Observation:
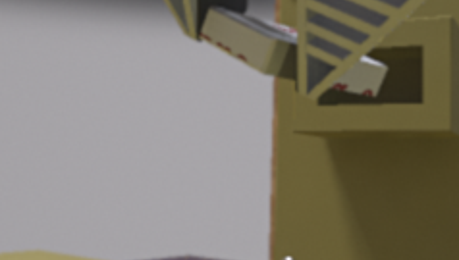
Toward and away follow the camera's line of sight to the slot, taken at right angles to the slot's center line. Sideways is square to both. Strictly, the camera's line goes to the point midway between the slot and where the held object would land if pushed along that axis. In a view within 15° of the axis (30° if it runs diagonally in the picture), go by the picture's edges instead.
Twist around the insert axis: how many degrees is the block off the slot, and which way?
27°, clockwise
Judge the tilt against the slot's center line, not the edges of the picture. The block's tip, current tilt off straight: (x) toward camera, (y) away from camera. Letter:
x
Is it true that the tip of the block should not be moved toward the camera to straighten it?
Yes
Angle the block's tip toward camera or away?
away
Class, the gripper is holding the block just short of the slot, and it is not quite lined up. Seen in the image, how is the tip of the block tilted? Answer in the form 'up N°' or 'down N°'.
up 8°
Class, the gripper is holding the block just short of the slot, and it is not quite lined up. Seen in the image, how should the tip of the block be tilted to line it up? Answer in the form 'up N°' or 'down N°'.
down 8°
